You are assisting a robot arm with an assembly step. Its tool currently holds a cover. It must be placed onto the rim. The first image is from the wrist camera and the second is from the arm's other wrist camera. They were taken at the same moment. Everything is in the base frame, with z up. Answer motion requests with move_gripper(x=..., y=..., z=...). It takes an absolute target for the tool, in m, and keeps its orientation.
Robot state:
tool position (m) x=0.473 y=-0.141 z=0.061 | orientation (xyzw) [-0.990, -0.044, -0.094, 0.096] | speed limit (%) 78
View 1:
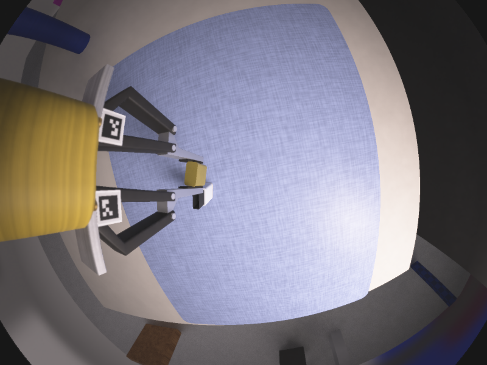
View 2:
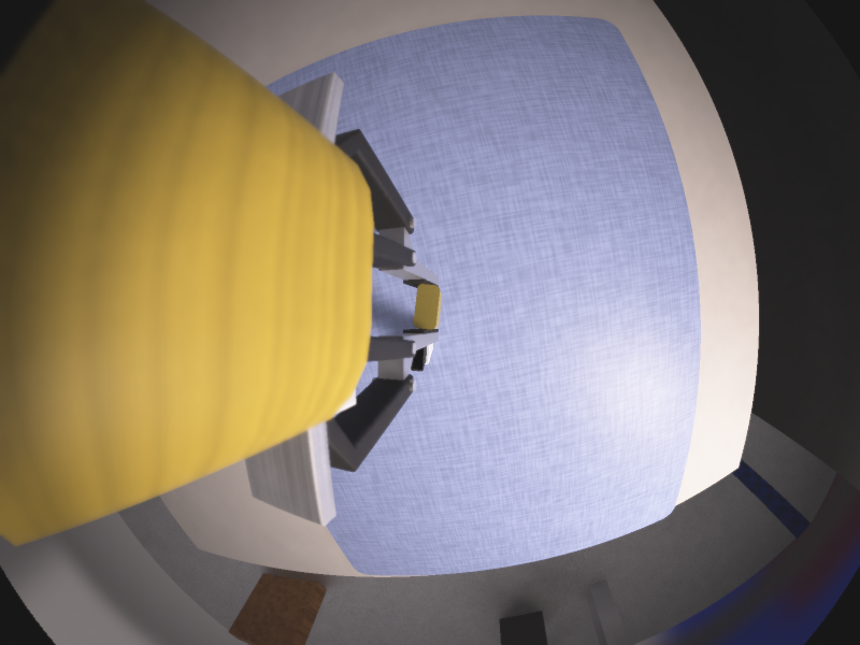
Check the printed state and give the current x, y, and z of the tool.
x=0.473 y=-0.141 z=0.061
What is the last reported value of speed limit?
78%
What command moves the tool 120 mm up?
move_gripper(x=0.473, y=-0.141, z=0.181)
